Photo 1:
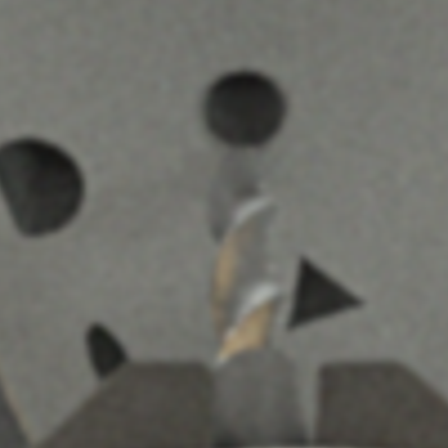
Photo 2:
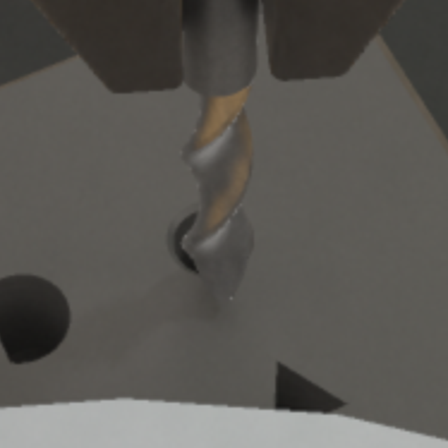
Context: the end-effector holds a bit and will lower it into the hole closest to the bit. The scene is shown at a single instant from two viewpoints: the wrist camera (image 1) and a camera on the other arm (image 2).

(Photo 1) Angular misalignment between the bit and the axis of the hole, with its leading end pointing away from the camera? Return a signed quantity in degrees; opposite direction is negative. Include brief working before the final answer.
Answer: Leading end at (244, 179)
30 mm back along its center line: (253, 332)
If it were straight, that would be at (246, 328)
The difference has a component of 4.1 px further from the camera
At about 11.67 px/mm, that's 4.1 / 11.67 = 0.4 mm
Its back end leans asin(0.4 / 30) = 1° that way, so its leading end points nearer to the camera
Answer: -1
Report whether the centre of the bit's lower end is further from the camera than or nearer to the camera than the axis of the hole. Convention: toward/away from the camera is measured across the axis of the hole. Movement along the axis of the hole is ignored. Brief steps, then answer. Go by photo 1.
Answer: Photo 1: leading end at (244, 179), hole at (244, 112)
Photo 2: leading end at (214, 273), hole at (210, 238)
Let g be the gap along the axis, d the offset away from photo 1's camera, and s the offset to the right in photo 1
s ≈ -0.1 mm
In photo 1 it looks 6.1 mm out along the axis: 0.35 g + 0.94 d = 6.1
In photo 2 it looks -3.5 mm out along the axis: 0.49 g - 0.87 d + 0.06 s = -3.5
Solving: g = 2.6 mm, d = 5.5 mm
Answer: further
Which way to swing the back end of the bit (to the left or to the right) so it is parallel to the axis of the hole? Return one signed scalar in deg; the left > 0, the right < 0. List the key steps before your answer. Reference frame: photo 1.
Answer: Leading end at (244, 179)
30 mm back along its center line: (253, 332)
If it were straight, that would be at (246, 328)
The difference has a component of 7.1 px to the right
At about 13.07 px/mm, that's 7.1 / 13.07 = 0.5 mm
Its back end leans asin(0.5 / 30) = 1° that way, so its leading end points to the left
Answer: 1
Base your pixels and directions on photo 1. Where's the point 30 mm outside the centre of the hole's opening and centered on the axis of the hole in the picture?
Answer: (246, 248)
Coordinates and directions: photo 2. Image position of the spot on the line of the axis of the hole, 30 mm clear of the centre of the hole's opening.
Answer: (205, 78)
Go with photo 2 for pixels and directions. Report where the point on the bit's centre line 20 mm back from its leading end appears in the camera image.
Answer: (216, 172)
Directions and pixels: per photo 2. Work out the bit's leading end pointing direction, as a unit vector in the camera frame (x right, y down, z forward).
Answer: [0.05, 0.54, 0.84]
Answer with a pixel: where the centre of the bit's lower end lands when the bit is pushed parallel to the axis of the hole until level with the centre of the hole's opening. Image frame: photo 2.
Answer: (215, 286)
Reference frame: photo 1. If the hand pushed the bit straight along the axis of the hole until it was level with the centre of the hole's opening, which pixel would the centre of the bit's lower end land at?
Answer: (244, 168)
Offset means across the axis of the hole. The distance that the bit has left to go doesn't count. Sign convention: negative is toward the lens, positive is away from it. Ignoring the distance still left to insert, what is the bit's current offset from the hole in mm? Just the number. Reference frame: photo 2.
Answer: -5.5
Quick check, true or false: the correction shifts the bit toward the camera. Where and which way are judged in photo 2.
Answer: False
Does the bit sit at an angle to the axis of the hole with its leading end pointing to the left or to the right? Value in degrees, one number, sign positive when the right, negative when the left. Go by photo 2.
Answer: -1
